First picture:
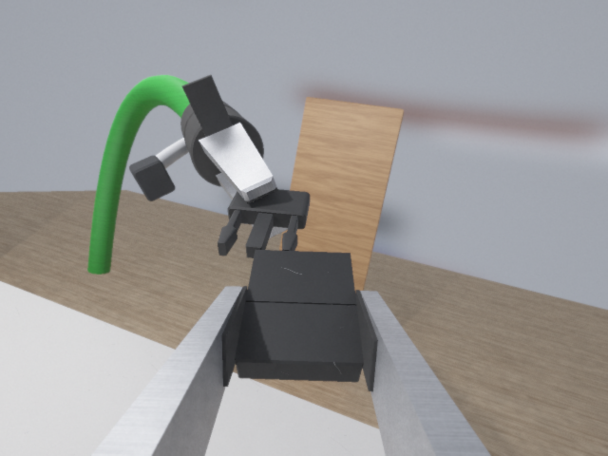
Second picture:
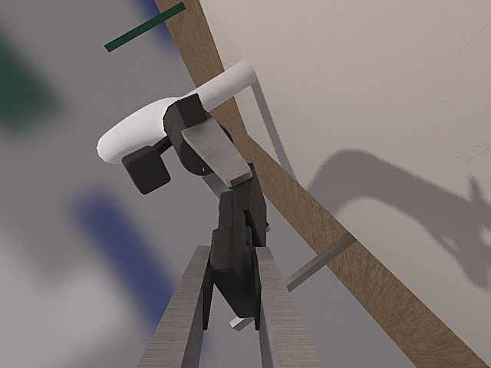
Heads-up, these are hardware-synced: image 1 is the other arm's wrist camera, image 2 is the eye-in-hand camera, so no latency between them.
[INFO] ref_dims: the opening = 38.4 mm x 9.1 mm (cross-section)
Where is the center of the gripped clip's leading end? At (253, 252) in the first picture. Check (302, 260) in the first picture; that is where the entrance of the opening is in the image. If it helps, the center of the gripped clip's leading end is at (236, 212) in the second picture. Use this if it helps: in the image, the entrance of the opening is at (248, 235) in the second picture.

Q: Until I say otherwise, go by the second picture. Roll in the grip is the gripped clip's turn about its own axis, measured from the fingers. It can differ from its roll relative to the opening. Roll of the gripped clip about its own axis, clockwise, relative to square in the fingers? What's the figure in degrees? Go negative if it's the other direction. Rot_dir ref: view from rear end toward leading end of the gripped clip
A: -19
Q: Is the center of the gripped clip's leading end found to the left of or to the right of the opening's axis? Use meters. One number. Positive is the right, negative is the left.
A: -0.0082
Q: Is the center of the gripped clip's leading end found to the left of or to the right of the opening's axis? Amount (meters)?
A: Left, 0.0082 m
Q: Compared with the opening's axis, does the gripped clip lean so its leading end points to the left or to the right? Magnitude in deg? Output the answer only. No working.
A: Left, 5°
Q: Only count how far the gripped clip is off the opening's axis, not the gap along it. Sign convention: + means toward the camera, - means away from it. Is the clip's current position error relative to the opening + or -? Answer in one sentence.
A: The error is +.
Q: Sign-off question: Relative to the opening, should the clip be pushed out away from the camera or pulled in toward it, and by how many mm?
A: Out away from the camera, 20.6 mm
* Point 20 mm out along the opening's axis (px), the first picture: (303, 231)
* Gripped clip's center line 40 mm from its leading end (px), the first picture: (271, 205)
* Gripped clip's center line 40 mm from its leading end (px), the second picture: (235, 276)
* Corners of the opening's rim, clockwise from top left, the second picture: (231, 213), (246, 211), (263, 255), (249, 257)
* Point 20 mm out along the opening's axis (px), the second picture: (246, 261)
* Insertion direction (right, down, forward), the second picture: [0.07, -0.58, 0.81]
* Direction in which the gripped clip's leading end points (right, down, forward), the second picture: [-0.01, -0.64, 0.77]
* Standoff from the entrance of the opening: 0.0035 m
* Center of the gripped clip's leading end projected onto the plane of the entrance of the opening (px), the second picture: (237, 208)
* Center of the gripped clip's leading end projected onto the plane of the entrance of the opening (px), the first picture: (252, 258)
